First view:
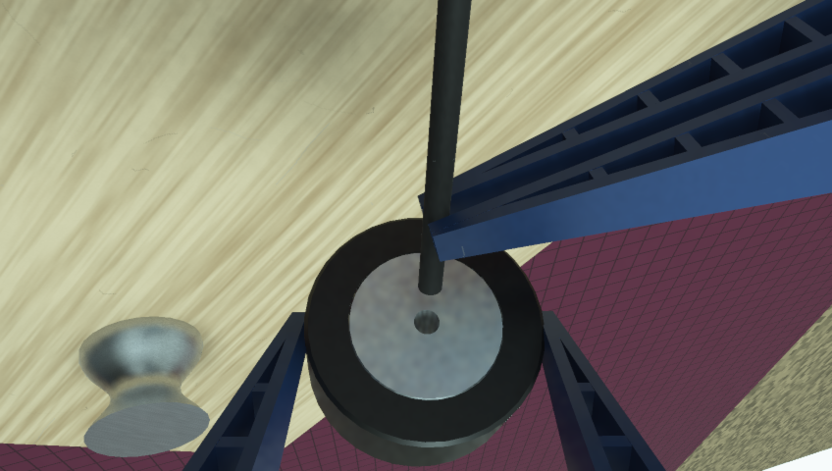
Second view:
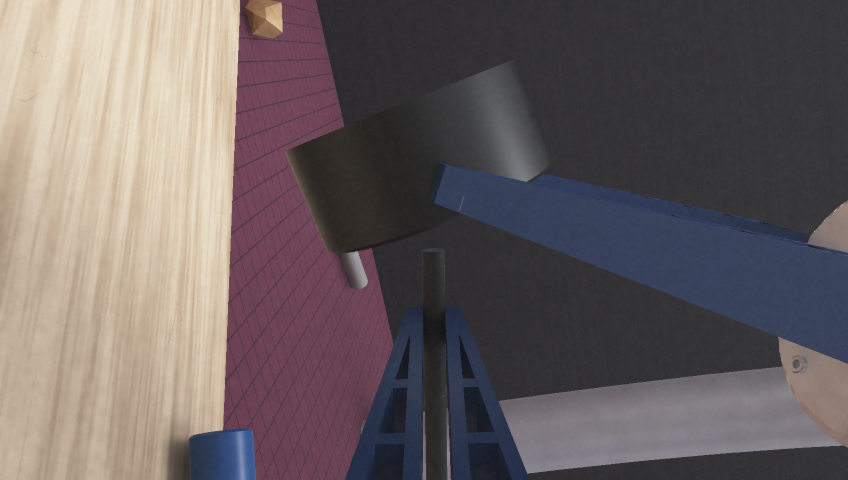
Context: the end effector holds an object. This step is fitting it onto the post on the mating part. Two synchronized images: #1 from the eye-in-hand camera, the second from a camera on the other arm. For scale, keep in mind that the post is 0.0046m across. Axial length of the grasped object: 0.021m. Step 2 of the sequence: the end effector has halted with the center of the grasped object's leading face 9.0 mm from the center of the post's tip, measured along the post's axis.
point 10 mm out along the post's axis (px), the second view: (432, 201)
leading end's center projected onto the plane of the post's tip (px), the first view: (429, 290)
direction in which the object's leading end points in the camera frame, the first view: [0.10, -0.46, -0.88]

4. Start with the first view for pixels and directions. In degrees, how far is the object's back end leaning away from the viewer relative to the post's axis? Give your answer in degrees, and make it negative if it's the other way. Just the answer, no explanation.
19.9
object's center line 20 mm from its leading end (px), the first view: (416, 353)
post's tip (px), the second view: (433, 250)

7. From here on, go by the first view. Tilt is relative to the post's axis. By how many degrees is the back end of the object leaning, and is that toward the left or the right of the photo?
4.8°, toward the left.
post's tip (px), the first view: (430, 286)

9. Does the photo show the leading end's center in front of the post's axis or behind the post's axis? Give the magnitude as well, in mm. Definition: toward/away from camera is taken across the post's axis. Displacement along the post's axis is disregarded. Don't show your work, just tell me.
in front, 1 mm

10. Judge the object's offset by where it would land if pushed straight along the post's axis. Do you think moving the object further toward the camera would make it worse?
Yes
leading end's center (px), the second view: (437, 206)
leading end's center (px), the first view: (426, 322)
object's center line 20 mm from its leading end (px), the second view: (401, 113)
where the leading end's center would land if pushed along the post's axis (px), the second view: (438, 249)
